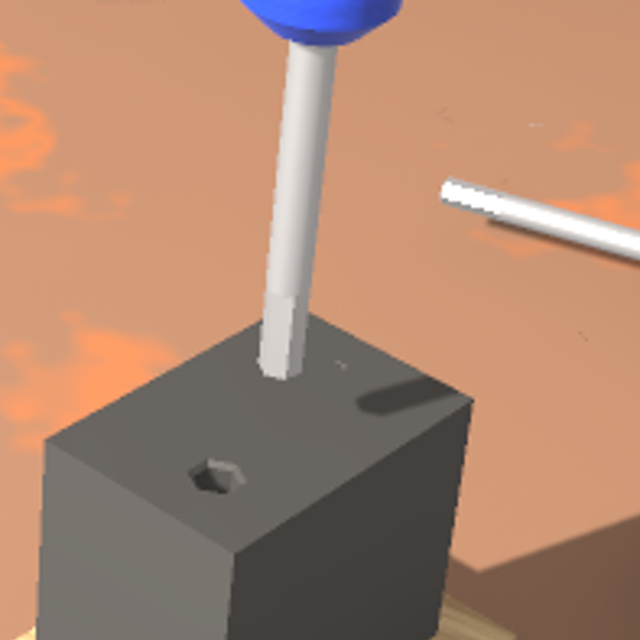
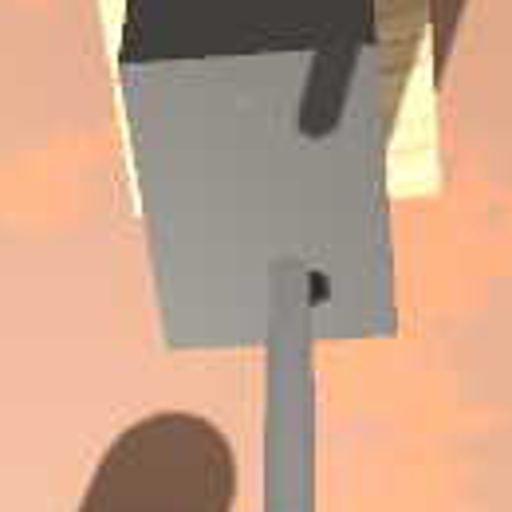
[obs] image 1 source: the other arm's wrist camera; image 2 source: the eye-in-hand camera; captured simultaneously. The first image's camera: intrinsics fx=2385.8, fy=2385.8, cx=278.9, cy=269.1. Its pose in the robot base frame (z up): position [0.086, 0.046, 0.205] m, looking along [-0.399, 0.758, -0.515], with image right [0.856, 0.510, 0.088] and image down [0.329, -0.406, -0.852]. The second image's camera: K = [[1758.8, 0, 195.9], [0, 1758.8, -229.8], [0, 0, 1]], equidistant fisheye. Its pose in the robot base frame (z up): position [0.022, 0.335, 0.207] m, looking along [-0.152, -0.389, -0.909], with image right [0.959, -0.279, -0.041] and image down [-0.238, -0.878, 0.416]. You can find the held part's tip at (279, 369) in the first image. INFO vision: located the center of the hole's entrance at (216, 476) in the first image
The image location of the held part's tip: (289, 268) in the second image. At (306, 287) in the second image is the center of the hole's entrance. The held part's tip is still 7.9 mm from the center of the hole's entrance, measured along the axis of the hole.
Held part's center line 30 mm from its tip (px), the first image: (307, 103)
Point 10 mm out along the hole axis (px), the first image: (224, 393)
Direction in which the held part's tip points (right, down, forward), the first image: [-0.09, 0.85, 0.51]
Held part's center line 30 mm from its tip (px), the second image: (289, 491)
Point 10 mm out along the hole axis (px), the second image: (307, 351)
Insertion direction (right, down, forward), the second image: [0.04, -0.42, 0.91]
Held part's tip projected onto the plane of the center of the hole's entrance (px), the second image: (289, 218)
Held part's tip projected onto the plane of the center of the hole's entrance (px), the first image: (272, 434)
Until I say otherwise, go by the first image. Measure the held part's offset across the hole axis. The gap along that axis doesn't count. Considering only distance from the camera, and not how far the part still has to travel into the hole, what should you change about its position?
Move it closer to the camera
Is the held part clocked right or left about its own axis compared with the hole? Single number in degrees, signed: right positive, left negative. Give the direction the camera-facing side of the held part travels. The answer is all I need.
-5
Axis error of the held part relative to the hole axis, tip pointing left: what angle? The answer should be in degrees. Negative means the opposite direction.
0
